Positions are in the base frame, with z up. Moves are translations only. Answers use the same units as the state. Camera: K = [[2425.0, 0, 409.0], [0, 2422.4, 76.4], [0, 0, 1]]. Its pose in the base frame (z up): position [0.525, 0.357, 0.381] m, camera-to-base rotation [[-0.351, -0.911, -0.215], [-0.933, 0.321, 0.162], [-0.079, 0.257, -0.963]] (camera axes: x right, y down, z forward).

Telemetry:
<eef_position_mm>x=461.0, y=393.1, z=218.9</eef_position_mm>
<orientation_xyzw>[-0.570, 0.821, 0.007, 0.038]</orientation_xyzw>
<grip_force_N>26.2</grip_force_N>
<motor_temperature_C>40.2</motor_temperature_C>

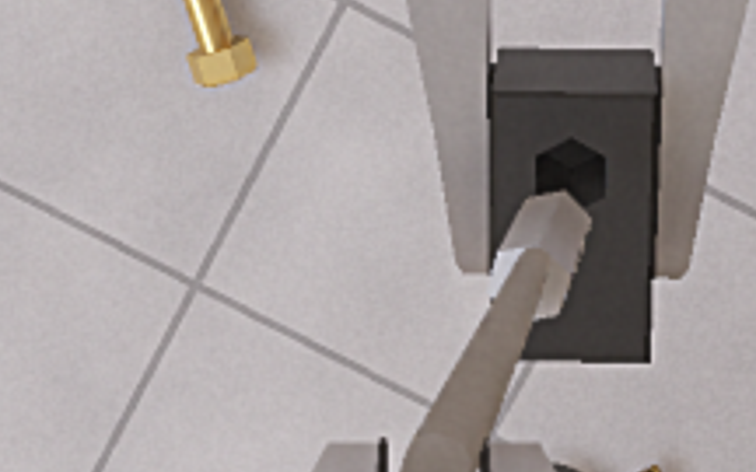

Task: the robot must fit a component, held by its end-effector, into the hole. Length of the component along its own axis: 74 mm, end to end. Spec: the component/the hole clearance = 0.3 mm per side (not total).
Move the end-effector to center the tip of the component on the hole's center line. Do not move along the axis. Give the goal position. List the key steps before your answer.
Now at x=461.0, y=393.1, z=218.9
Move by x=0.1, y=-1.6, z=0.0
x: 461.0 + 0.1 = 461.1
y: 393.1 - 1.6 = 391.5
z: 218.9 + 0.0 = 218.9
=> x=461.1, y=391.5, z=218.9
